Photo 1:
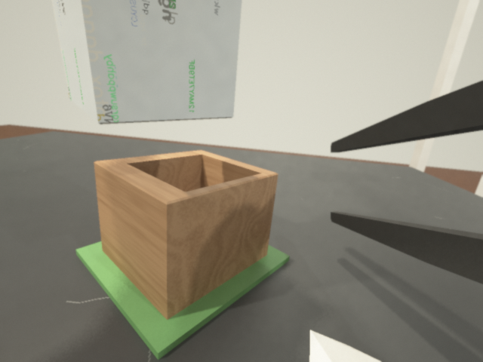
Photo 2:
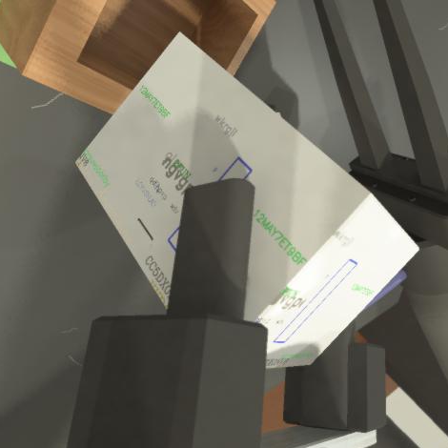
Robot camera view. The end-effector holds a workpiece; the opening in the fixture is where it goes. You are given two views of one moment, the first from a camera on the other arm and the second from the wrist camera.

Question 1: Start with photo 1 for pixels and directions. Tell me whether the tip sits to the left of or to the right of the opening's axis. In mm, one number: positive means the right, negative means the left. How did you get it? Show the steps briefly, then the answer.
Tip at (150, 109), opening at (195, 168)
Gap along the axis ≈ 31.0 mm
Pushed straight in, it lands at (151, 177)
Its miss has a component of 43.6 px to the left
Scale that way ≈ 2.03 px/mm
Offset = 43.6 / 2.03 = 21.5 mm
Answer: -21.5
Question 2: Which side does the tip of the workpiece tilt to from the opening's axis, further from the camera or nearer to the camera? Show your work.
If it were straight, the workpiece would be seen about 86° from end-on
It's seen about 81° from end-on
Its rear end leans 86 - 81 = 5° nearer to the camera, so its tip points further from the camera
Answer: Further
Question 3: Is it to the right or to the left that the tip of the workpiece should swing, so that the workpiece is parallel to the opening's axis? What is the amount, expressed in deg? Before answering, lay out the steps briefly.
Tip at (150, 109)
30 mm back along its center line: (145, 28)
If it were straight, that would be at (148, 30)
The difference has a component of 2.1 px to the left
At about 2.78 px/mm, that's 2.1 / 2.78 = 0.8 mm
Its rear end leans asin(0.8 / 30) = 2° that way, so its tip points to the right
Answer: 2° left
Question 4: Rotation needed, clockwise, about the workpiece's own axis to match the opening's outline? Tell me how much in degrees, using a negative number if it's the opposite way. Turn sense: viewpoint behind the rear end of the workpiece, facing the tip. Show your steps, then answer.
Across its tip, its midline runs from (83, 110) to (200, 108)
Matched to the opening, that would run from (86, 111) to (196, 107)
So it's rolled about 8° clockwise
Answer: -8
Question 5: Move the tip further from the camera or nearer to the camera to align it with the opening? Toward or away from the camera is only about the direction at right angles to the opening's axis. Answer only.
Further
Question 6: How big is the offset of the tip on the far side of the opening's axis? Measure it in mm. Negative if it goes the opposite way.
-17.7
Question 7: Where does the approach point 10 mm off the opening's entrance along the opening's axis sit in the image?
(196, 150)
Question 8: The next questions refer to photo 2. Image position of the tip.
(183, 135)
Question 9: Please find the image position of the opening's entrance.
(176, 35)
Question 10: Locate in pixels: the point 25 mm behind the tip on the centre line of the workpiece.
(219, 174)
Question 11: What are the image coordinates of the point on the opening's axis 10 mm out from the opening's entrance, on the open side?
(189, 43)
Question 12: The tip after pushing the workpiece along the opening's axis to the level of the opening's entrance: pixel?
(148, 102)
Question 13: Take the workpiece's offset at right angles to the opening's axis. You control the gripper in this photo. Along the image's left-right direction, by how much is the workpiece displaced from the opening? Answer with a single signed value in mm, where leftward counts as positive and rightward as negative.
+17.8 mm
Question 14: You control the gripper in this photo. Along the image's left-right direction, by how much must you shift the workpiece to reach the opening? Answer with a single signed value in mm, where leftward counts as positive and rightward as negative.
-17.8 mm
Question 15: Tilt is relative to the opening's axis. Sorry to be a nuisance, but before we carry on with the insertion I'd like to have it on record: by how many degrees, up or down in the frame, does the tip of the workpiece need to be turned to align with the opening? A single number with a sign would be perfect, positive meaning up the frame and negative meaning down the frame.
-6°
